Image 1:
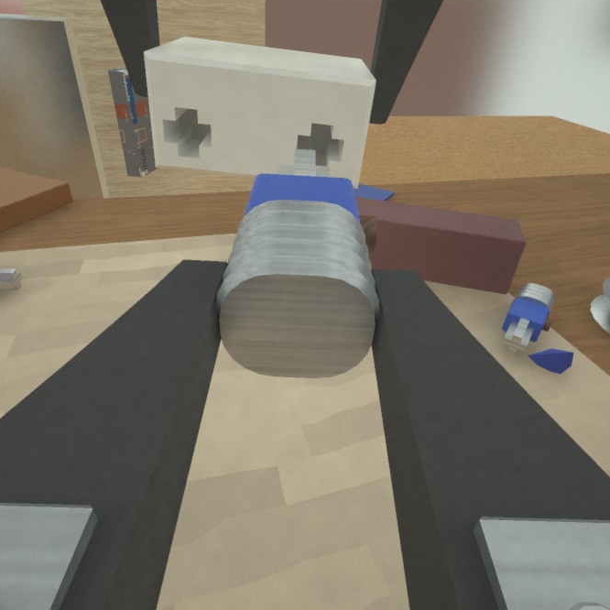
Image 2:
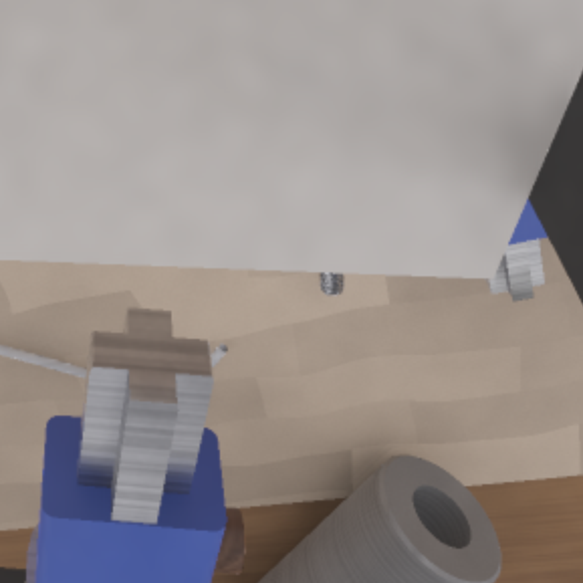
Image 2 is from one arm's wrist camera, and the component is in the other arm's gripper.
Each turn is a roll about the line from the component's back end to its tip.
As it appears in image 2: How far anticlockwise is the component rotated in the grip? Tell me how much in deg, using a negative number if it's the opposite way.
0
